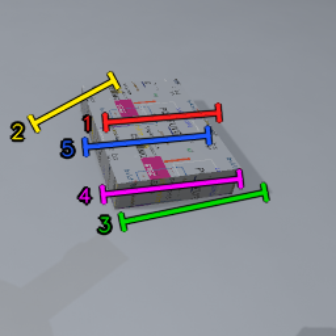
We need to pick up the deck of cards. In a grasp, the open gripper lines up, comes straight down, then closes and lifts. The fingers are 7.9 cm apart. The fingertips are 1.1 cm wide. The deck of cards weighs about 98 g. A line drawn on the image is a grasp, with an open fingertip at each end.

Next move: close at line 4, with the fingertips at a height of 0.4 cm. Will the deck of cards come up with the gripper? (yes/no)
yes
